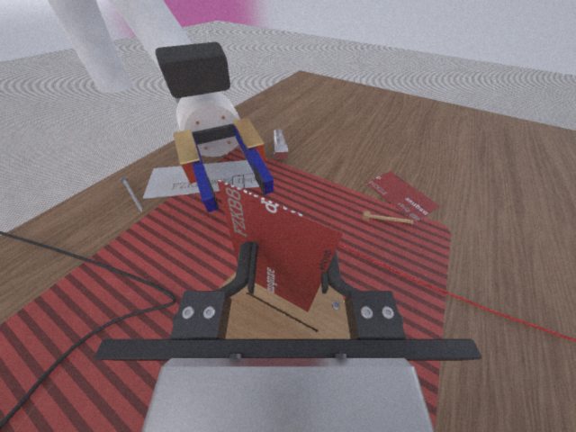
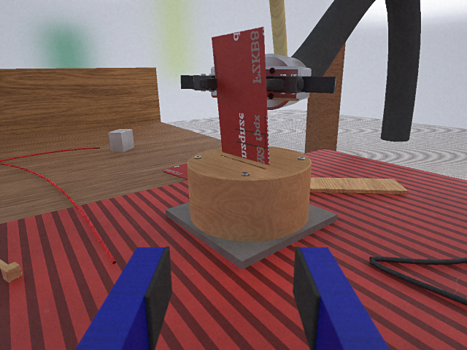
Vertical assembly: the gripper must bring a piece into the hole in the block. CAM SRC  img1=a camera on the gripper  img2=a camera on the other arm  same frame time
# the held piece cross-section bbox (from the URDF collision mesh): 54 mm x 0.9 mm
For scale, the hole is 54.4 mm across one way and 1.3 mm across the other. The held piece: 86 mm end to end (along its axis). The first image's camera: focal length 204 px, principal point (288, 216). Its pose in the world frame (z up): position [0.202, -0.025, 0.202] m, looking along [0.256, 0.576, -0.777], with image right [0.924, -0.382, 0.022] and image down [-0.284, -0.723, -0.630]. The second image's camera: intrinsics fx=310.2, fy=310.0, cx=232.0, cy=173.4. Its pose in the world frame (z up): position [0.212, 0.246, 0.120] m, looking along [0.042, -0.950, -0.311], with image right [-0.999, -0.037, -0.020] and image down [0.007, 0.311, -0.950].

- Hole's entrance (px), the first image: (280, 310)
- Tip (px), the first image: (272, 292)
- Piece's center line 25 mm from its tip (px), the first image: (272, 275)
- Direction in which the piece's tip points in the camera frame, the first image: [-0.06, 0.66, 0.75]
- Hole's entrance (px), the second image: (242, 161)
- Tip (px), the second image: (243, 157)
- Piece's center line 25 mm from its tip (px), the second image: (241, 124)
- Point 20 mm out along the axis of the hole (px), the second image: (241, 136)
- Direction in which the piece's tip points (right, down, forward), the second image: [0.08, 0.94, 0.33]
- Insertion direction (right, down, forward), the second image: [0.02, 0.95, 0.31]
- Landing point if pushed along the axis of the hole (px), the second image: (243, 165)
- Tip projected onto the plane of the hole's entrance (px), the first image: (272, 295)

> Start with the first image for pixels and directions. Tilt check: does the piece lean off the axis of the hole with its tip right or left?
Left

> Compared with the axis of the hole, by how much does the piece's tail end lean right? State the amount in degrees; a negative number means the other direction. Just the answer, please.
3

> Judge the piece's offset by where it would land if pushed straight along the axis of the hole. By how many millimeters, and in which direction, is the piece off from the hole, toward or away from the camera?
11.0 mm away from the camera

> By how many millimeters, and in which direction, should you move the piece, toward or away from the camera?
11.0 mm toward the camera

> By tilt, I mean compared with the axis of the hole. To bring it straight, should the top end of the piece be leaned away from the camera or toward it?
Lean it 2 degrees toward the camera.

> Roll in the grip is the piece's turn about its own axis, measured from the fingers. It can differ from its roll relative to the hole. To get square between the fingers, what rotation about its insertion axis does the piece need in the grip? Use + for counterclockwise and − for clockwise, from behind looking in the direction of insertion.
28°

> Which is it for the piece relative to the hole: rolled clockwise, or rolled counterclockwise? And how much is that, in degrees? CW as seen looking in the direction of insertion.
Clockwise, 1°

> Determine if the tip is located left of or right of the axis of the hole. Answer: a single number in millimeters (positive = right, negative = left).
-4.6
